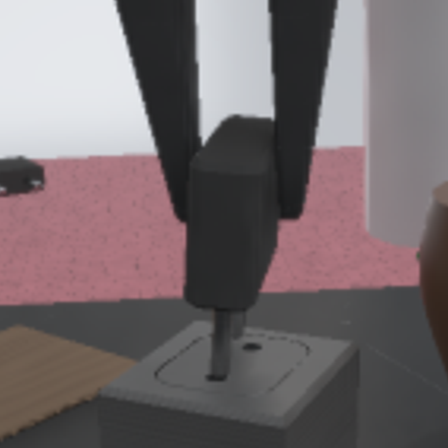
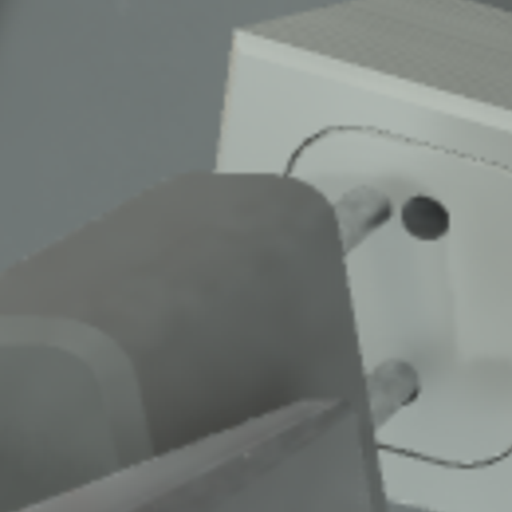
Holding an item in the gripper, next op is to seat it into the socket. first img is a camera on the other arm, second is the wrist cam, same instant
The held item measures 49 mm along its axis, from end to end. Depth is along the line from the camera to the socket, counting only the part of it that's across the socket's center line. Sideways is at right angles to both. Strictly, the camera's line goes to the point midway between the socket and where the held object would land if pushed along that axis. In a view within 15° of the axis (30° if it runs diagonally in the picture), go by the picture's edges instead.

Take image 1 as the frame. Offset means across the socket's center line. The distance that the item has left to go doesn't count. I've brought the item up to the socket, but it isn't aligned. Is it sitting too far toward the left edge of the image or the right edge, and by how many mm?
The left edge, 1.5 mm

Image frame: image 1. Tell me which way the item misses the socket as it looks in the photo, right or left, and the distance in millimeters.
Left, 1.5 millimeters
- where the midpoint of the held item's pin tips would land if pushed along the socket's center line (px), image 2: (391, 288)
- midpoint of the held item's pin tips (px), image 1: (227, 354)
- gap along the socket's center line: 1.1 mm

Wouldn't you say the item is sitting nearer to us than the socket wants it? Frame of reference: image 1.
No

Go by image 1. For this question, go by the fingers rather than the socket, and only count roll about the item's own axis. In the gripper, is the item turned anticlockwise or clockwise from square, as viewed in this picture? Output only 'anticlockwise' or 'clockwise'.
clockwise

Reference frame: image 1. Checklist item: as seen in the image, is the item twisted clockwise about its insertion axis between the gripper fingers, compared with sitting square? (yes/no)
Yes
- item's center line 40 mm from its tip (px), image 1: (238, 181)
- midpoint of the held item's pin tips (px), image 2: (384, 292)

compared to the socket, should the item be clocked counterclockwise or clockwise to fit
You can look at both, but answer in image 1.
clockwise

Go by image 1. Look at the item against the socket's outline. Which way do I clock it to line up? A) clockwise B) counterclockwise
A
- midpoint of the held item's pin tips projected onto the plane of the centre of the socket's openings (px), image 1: (227, 358)
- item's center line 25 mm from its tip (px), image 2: (247, 414)

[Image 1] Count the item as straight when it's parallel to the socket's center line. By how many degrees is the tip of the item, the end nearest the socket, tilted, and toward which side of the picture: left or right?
4° to the left

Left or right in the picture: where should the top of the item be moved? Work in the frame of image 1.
Left

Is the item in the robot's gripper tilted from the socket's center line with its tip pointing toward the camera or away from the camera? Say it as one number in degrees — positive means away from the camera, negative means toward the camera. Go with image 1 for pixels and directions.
5

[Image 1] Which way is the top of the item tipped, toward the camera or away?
toward

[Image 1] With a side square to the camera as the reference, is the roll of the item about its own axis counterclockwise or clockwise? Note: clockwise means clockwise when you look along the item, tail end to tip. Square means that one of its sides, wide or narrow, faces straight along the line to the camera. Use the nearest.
clockwise
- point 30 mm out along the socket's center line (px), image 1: (232, 229)
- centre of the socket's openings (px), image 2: (410, 303)
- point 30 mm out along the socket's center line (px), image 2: (207, 429)
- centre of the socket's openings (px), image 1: (234, 361)
